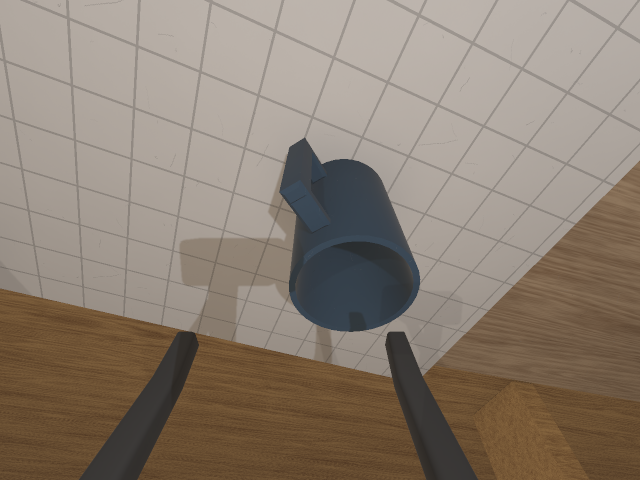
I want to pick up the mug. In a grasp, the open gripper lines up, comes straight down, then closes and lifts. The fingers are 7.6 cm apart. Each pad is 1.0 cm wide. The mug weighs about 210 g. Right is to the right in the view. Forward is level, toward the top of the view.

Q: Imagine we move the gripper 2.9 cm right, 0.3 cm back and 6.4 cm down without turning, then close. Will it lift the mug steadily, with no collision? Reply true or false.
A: true

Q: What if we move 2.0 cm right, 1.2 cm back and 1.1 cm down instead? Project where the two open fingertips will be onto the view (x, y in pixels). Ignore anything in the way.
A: (254, 335) and (421, 335)

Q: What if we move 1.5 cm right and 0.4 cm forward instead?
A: (232, 332) and (423, 332)

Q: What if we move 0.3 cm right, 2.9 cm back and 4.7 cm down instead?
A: (239, 303) and (370, 303)

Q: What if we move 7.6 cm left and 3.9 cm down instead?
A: (70, 276) and (222, 276)

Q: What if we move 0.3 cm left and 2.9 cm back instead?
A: (205, 380) and (372, 379)

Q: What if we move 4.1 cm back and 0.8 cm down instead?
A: (221, 378) and (373, 377)

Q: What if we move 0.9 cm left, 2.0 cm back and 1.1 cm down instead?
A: (194, 347) and (356, 346)

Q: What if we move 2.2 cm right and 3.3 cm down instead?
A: (264, 283) and (419, 283)
